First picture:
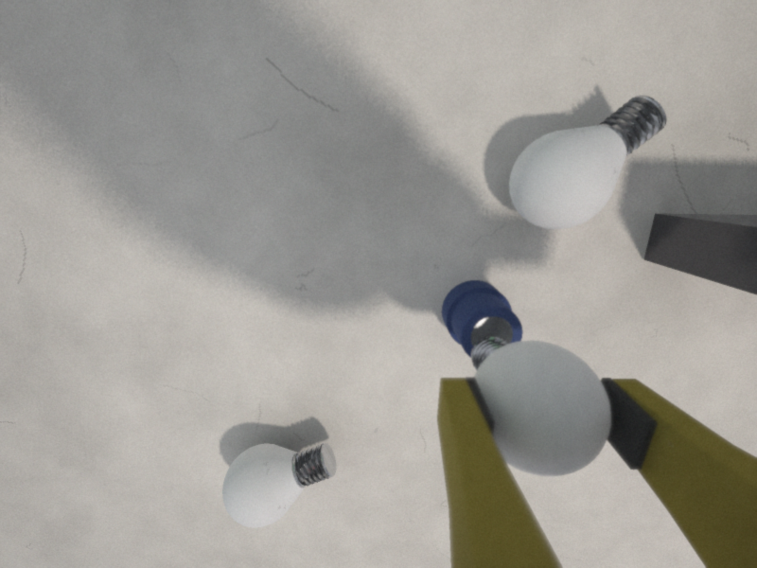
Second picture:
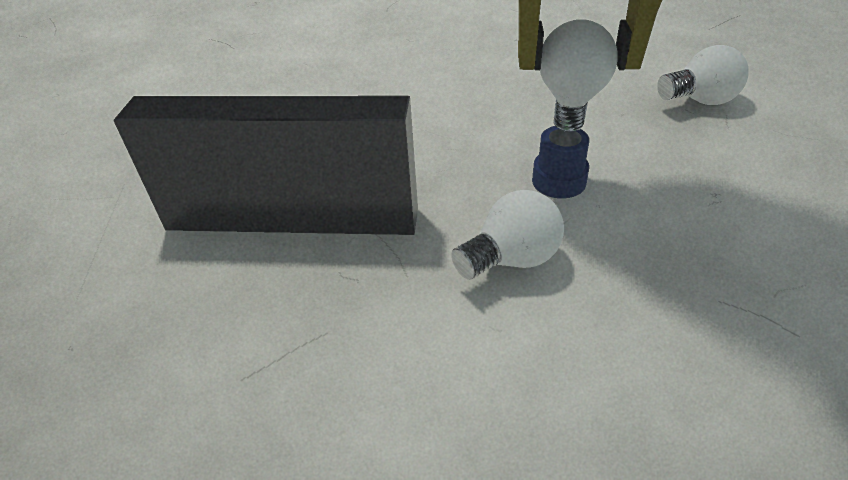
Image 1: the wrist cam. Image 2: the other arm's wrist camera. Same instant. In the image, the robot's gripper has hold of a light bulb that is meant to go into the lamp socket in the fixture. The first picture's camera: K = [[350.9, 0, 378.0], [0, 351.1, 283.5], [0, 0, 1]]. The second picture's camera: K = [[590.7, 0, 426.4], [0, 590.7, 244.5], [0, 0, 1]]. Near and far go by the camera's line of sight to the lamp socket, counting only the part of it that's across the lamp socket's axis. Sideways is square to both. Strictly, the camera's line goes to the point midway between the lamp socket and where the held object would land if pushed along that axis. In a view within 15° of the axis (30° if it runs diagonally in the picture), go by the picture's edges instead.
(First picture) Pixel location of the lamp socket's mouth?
x=491, y=336
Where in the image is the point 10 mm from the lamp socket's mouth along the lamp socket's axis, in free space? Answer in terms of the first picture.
x=501, y=349
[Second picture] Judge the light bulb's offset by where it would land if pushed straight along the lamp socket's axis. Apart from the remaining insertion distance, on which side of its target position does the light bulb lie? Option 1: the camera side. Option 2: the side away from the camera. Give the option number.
2
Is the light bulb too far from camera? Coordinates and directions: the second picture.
Yes
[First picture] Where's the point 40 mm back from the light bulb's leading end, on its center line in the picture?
x=551, y=422
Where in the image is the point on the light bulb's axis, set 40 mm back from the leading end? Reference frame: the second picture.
x=580, y=43
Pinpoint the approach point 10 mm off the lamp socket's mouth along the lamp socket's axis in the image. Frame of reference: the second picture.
x=567, y=118
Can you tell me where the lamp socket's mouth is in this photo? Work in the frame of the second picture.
x=565, y=137
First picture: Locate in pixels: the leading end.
x=490, y=354
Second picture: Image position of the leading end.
x=568, y=122
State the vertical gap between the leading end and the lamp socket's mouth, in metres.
0.0046 m
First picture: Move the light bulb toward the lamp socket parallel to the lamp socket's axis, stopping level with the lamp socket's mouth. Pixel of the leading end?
x=486, y=348
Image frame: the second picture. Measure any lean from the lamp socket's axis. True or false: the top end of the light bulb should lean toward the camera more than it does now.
False
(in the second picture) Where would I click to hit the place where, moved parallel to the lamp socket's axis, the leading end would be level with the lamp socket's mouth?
x=567, y=131
